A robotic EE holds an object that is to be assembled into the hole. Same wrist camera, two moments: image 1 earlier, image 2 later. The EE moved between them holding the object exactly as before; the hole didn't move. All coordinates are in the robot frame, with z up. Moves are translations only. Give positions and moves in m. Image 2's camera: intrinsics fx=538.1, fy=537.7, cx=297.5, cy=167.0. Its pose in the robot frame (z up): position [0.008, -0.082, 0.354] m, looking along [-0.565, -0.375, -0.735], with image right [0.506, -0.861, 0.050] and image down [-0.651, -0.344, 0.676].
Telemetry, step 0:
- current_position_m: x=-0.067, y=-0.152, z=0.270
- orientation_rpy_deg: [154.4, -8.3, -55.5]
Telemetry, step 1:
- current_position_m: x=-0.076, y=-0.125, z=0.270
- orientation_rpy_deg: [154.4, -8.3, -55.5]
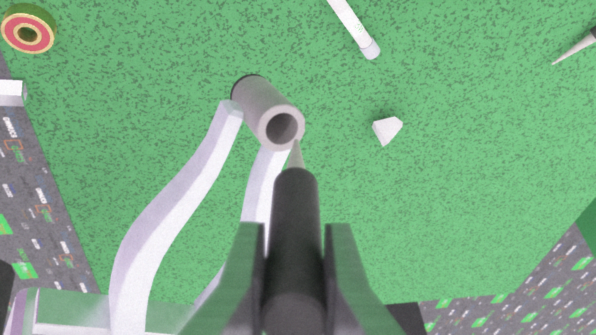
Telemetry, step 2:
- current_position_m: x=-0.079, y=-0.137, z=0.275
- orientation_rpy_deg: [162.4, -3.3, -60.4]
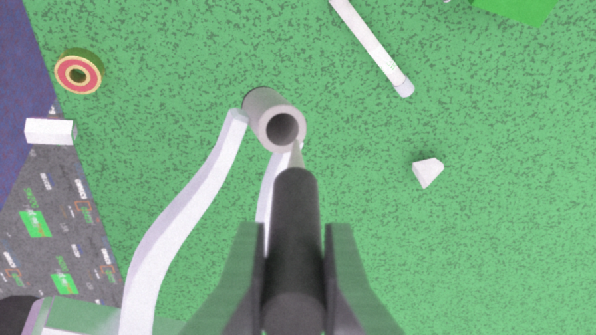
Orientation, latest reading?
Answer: [162.4, -3.3, -60.4]
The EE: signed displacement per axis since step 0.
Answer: x=-0.012, y=0.015, z=0.005
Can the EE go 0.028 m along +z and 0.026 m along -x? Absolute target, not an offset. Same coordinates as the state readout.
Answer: x=-0.105, y=-0.137, z=0.303
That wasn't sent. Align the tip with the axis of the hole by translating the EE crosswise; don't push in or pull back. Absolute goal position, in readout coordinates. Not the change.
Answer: x=-0.078, y=-0.132, z=0.274
